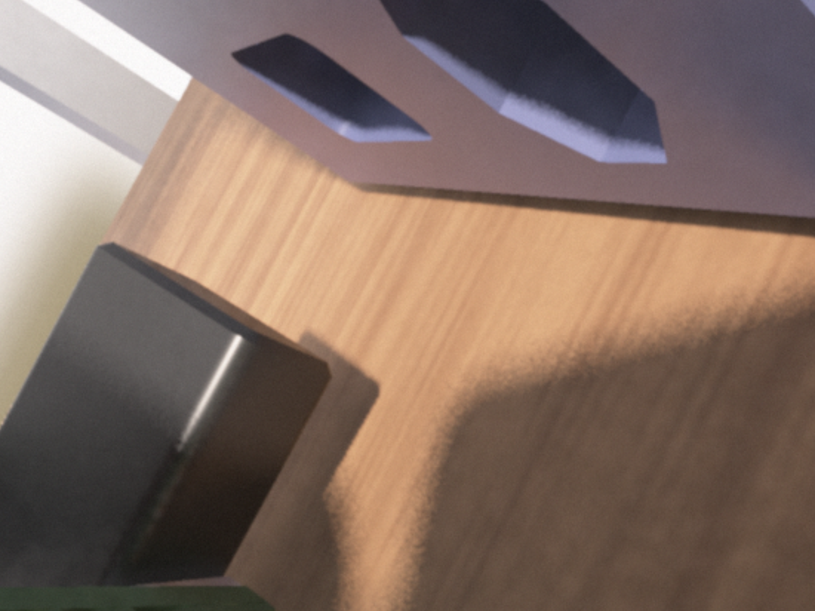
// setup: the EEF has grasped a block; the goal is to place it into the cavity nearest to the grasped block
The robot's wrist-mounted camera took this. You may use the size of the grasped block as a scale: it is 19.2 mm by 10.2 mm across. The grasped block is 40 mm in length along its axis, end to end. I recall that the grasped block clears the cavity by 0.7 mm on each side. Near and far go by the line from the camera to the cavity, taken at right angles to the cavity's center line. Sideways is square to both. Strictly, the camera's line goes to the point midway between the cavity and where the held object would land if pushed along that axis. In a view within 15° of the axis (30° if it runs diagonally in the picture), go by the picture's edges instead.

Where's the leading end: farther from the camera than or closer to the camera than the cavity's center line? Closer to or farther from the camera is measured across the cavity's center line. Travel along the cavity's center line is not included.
Farther
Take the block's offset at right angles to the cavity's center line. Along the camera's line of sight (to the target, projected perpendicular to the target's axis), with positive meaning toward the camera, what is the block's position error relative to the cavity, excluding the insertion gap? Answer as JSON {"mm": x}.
{"mm": -1.4}
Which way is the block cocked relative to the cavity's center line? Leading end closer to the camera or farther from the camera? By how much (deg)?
Closer, 4°
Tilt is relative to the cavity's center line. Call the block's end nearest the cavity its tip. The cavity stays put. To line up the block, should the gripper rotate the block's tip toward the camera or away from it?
Rotate the tip 4° away from the camera.
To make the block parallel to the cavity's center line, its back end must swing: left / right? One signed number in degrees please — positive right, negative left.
-1
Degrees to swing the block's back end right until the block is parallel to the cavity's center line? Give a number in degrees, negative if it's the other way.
-1
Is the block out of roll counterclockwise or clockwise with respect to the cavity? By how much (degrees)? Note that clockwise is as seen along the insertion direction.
Clockwise, 29°
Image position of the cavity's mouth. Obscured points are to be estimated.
[326, 94]
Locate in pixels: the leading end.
[220, 302]
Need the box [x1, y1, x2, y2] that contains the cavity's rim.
[233, 33, 429, 141]
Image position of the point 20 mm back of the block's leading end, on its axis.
[97, 530]
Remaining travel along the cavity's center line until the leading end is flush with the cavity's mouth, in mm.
17.5 mm
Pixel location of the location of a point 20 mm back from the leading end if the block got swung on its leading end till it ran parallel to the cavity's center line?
[91, 532]
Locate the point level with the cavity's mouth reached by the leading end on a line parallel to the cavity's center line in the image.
[331, 102]
